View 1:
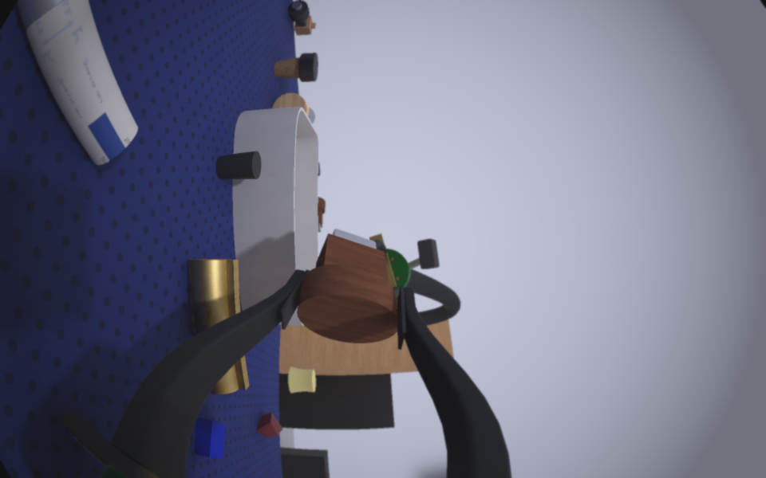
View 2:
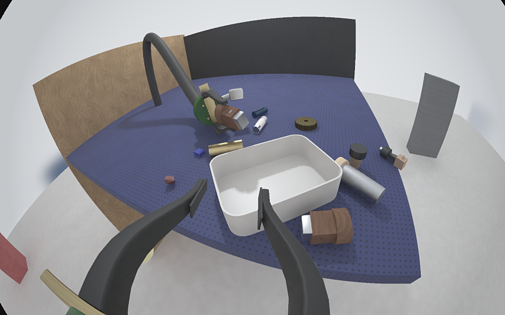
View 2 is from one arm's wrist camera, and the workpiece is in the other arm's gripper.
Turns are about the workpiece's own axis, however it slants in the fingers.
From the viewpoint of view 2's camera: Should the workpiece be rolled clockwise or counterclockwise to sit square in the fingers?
clockwise

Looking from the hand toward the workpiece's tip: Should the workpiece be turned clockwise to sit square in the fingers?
no

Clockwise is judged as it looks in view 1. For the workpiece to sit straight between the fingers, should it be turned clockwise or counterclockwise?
counterclockwise
